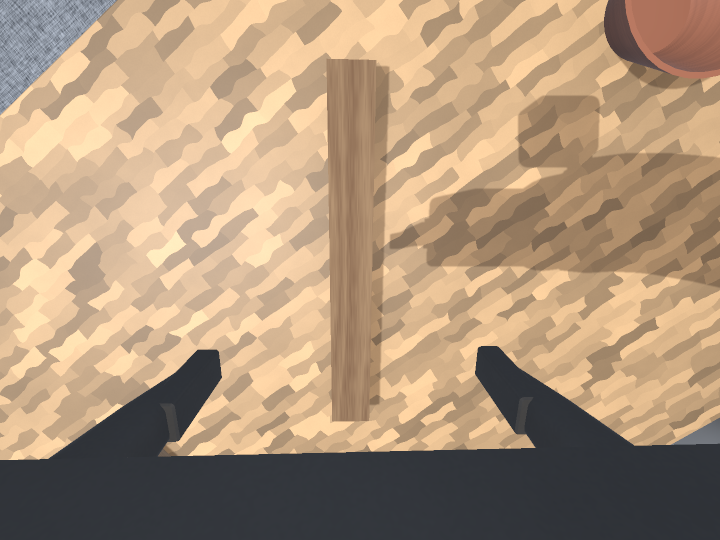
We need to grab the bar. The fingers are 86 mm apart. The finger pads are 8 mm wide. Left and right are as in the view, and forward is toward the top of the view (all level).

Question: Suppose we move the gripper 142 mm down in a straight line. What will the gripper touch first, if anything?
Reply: Nothing
